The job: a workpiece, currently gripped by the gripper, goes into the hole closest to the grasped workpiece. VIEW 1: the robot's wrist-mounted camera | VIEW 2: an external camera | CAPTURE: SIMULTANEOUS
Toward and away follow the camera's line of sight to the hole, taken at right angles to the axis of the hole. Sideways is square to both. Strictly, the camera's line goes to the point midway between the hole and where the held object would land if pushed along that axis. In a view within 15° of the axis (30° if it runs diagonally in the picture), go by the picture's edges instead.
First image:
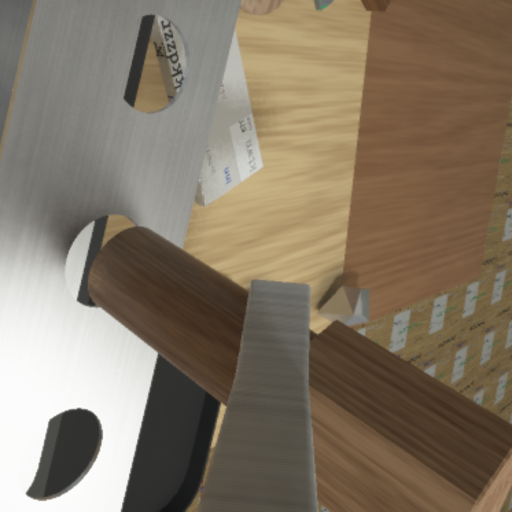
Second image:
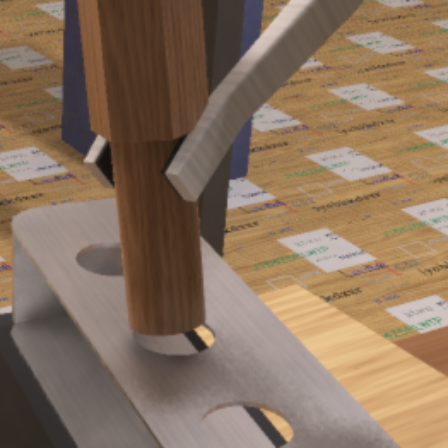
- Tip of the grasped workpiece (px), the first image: (125, 267)
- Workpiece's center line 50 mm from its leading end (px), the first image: (270, 369)
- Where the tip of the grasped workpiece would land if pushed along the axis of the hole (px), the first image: (114, 262)
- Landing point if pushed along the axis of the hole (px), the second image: (166, 334)

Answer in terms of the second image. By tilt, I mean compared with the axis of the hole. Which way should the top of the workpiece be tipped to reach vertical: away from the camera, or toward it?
toward

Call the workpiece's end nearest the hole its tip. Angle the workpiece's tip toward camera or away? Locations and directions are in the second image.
away
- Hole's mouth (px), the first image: (107, 261)
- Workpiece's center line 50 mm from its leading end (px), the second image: (153, 159)
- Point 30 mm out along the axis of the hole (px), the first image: (183, 297)
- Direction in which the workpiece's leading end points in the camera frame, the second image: [0.11, 0.91, 0.39]
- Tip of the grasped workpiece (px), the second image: (167, 320)
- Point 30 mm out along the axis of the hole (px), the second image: (179, 244)

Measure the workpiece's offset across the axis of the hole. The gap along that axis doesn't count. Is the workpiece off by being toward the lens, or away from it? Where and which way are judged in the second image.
Toward the lens, 0.8 mm.

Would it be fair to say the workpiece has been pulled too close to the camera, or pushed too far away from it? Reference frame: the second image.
pulled
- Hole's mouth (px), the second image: (173, 334)

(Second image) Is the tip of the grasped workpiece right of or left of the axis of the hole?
Left

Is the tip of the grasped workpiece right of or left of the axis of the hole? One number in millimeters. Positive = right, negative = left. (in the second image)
-2.2
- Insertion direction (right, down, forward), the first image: [-0.73, -0.20, 0.65]

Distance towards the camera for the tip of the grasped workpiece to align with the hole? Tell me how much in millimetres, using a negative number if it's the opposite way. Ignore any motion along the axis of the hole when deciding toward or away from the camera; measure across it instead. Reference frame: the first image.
2.3

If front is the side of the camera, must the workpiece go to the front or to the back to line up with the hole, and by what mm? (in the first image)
To the front, 2.3 mm.

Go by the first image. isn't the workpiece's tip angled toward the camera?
yes

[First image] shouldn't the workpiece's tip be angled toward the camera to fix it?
no
